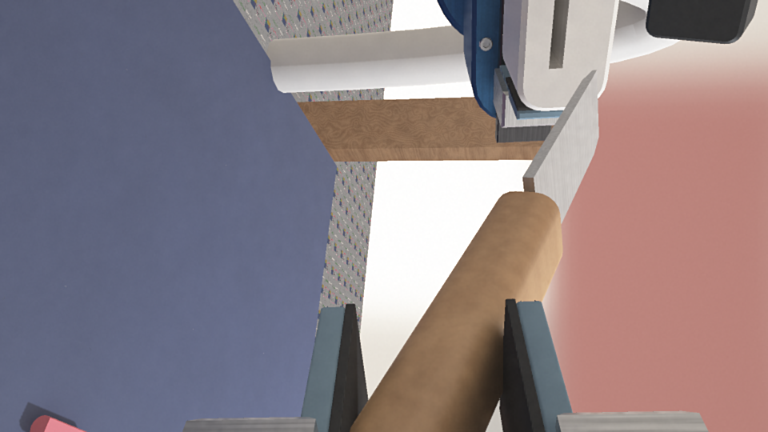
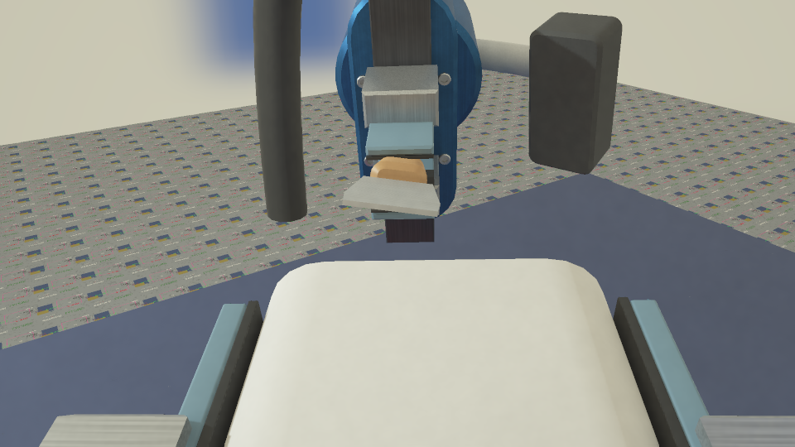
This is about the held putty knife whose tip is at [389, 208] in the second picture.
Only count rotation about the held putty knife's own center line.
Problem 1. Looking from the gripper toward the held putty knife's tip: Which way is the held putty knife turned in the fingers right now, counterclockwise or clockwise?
counterclockwise

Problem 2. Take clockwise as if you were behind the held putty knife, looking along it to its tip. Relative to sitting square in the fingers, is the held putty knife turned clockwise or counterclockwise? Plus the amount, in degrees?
9 degrees counterclockwise
